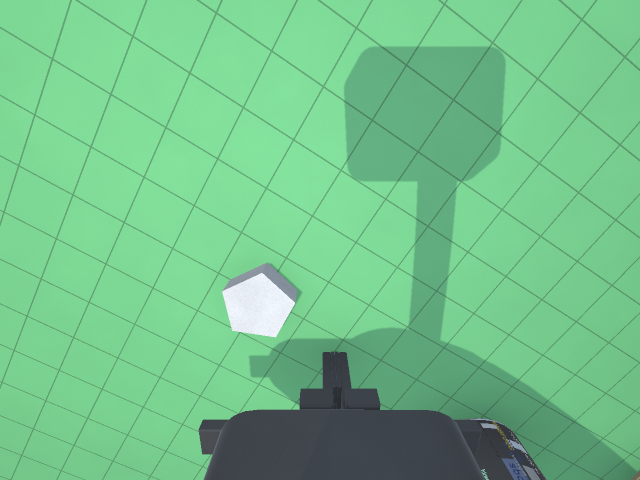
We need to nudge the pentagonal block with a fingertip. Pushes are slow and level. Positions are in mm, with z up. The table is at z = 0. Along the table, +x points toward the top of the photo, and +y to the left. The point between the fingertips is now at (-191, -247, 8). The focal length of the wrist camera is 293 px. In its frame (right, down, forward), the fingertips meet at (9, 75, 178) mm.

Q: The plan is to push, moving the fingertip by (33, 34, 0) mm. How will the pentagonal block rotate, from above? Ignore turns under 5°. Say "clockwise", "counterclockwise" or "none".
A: none
